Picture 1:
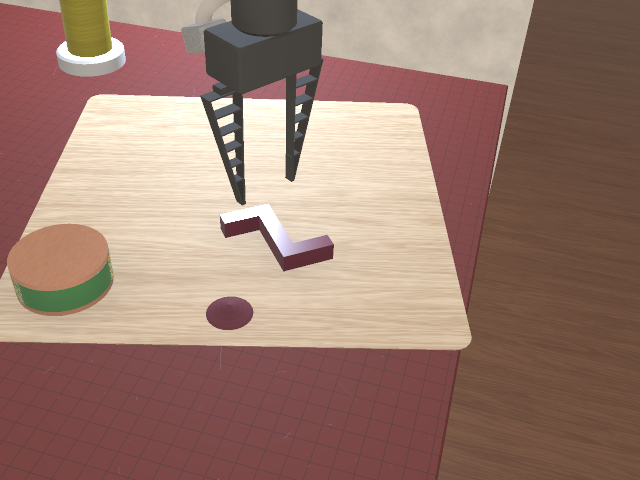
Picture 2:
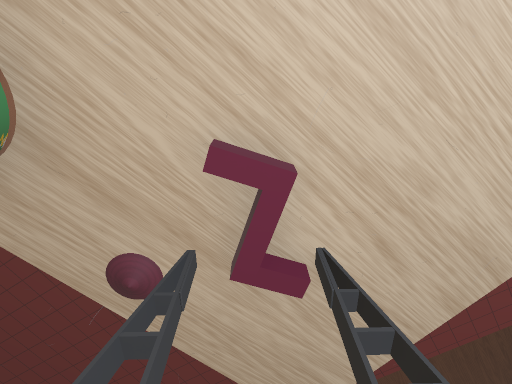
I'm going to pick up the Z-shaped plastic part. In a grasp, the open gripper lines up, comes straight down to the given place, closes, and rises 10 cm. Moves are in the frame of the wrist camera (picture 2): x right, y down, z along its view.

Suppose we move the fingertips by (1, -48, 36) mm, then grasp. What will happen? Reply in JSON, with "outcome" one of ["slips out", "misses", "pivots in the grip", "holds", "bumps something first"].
{"outcome": "bumps something first"}

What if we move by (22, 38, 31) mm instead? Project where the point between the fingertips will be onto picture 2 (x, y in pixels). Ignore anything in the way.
(295, 311)

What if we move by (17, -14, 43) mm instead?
(284, 218)
